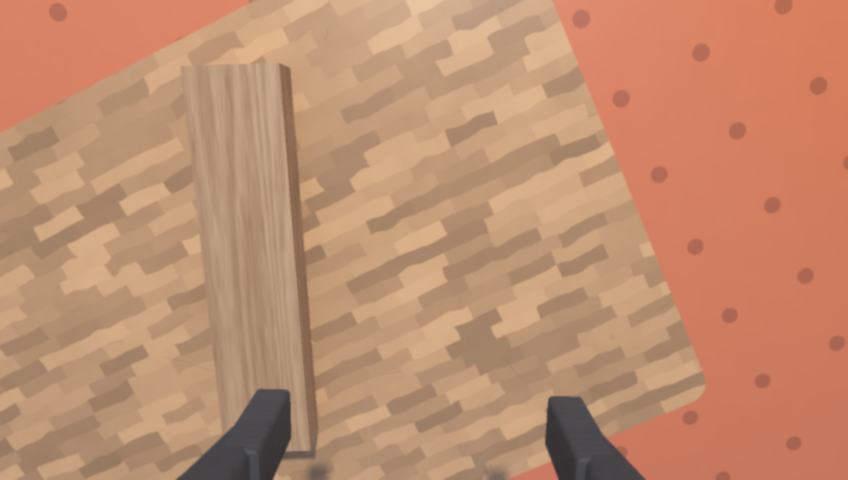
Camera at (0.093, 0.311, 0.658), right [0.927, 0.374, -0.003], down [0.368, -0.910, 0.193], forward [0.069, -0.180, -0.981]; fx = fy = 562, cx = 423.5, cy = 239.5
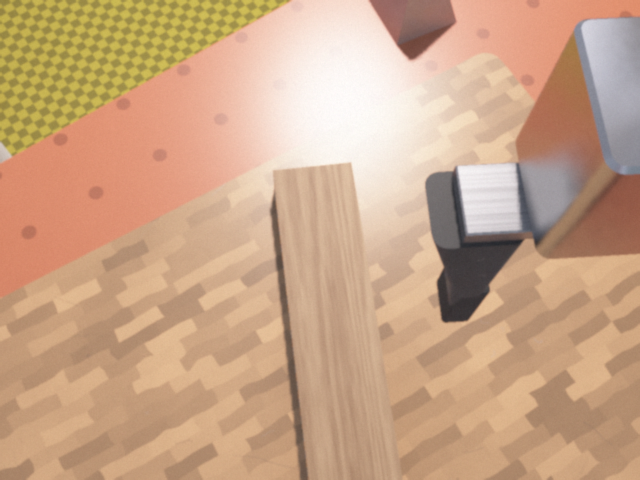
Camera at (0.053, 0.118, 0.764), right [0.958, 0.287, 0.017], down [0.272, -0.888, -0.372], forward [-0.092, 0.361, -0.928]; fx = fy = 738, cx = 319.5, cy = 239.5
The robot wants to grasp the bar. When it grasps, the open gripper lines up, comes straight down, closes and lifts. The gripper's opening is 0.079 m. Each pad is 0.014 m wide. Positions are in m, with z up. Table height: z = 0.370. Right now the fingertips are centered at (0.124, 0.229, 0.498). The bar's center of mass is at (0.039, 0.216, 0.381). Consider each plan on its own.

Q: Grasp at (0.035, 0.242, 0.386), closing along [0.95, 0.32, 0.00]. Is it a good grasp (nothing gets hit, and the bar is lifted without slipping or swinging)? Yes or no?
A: Yes

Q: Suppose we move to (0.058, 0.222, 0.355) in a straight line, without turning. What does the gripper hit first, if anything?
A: The bar

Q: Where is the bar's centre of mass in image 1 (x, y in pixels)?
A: (256, 265)

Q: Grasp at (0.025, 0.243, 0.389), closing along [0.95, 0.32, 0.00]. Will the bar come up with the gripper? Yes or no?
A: Yes

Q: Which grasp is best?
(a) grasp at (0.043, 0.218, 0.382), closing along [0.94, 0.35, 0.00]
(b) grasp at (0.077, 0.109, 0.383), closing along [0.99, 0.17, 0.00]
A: (a)

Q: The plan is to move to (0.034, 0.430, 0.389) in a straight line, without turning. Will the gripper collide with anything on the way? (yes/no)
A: no

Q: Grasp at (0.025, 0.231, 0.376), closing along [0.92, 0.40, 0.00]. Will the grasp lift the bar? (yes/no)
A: yes

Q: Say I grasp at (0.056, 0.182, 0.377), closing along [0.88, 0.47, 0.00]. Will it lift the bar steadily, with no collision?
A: Yes

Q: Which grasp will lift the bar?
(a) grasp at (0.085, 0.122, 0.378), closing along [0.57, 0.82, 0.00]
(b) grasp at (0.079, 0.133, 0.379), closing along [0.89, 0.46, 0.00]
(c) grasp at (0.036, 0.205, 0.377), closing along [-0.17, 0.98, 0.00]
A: (b)

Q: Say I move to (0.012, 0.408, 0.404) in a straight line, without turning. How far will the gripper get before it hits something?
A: All the way

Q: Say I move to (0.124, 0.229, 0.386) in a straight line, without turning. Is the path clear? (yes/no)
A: yes
